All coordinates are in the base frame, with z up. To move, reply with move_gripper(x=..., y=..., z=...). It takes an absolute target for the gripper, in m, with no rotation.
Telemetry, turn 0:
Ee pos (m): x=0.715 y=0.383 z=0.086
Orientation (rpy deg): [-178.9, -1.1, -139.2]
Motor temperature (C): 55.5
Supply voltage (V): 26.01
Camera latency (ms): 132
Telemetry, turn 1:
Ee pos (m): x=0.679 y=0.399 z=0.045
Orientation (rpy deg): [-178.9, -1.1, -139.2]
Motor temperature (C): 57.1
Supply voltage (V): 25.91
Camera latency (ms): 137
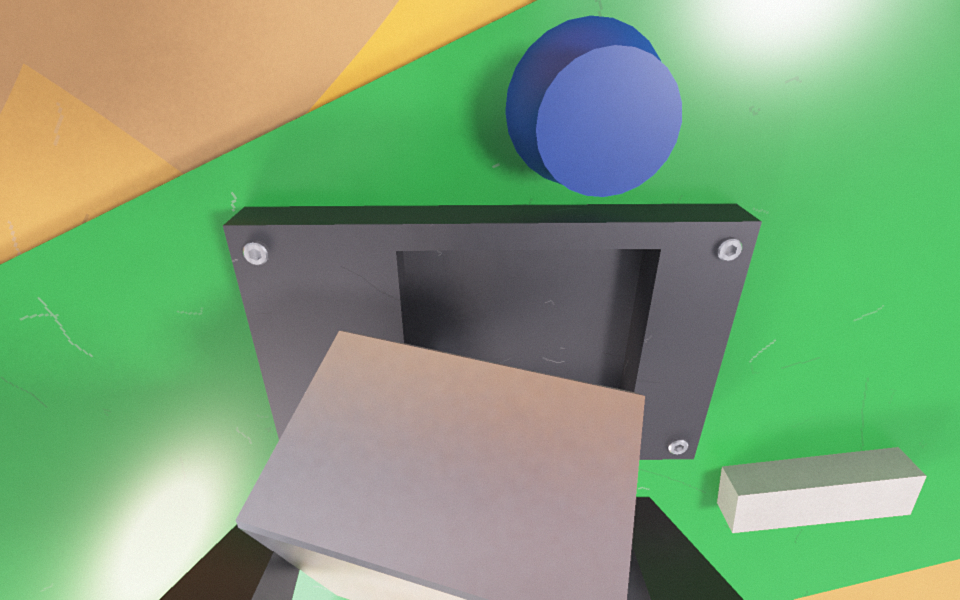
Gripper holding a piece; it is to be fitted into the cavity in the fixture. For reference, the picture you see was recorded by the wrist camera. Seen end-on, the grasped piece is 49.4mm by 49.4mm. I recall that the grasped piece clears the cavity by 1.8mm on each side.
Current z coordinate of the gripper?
0.045
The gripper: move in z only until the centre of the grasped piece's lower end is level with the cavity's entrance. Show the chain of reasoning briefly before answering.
Now at x=0.679 y=0.399 z=0.045
Move by x=0.000 y=0.000 z=-0.019
x: 0.679 + 0.000 = 0.679
y: 0.399 + 0.000 = 0.399
z: 0.045 - 0.019 = 0.026
Answer: move_gripper(x=0.679, y=0.399, z=0.026)
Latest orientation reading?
[-178.9, -1.1, -139.2]
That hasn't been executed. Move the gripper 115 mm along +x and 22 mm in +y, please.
move_gripper(x=0.794, y=0.421, z=0.045)
